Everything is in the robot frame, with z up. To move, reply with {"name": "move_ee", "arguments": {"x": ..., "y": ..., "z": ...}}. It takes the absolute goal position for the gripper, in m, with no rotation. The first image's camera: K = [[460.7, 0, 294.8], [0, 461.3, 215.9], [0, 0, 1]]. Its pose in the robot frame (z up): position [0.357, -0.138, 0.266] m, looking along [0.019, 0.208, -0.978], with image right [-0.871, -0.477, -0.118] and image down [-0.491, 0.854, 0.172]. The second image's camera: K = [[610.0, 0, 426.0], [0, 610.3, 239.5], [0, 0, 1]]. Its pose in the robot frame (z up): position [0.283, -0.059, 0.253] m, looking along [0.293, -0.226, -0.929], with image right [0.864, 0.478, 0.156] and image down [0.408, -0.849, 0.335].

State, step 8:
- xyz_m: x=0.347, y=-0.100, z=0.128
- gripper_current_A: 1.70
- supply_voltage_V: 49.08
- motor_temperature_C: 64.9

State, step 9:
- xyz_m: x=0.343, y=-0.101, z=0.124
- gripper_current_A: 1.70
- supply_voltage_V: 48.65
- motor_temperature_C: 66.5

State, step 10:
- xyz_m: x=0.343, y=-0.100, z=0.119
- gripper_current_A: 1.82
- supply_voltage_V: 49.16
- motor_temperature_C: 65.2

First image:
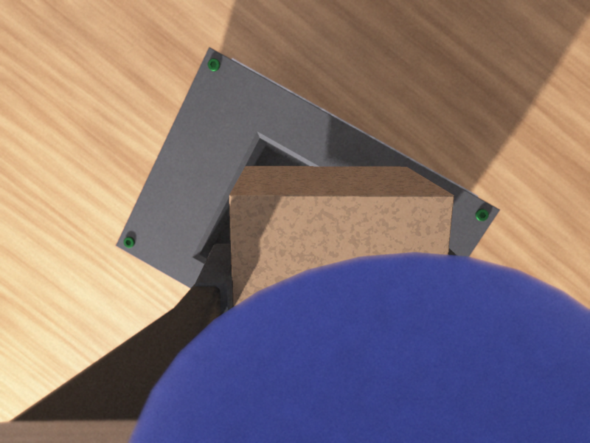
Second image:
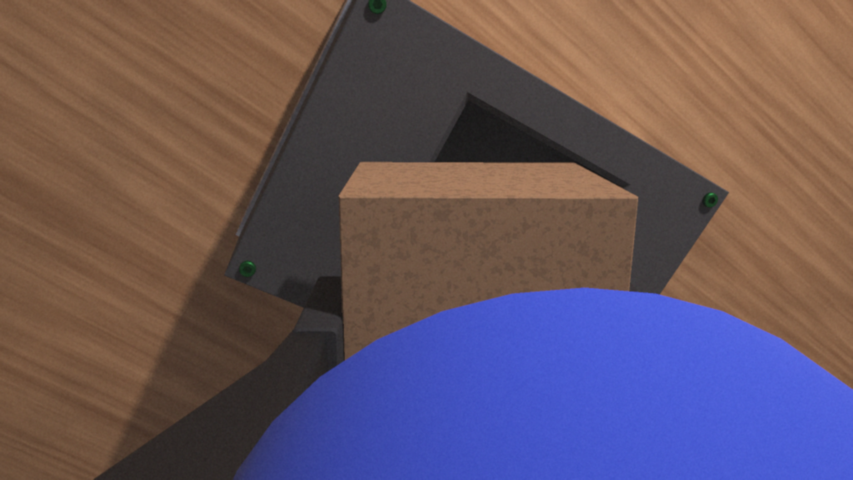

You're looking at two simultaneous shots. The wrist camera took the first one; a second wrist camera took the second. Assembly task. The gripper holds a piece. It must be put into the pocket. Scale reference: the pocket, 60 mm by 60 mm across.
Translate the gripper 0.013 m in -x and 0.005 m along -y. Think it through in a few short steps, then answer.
Now at x=0.343, y=-0.100, z=0.119
Move by x=-0.013, y=-0.005, z=0.000
x: 0.343 - 0.013 = 0.330
y: -0.100 - 0.005 = -0.105
z: 0.119 + 0.000 = 0.119
So: {"name": "move_ee", "arguments": {"x": 0.330, "y": -0.105, "z": 0.119}}

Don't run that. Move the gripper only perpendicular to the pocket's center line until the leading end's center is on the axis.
{"name": "move_ee", "arguments": {"x": 0.358, "y": -0.090, "z": 0.119}}
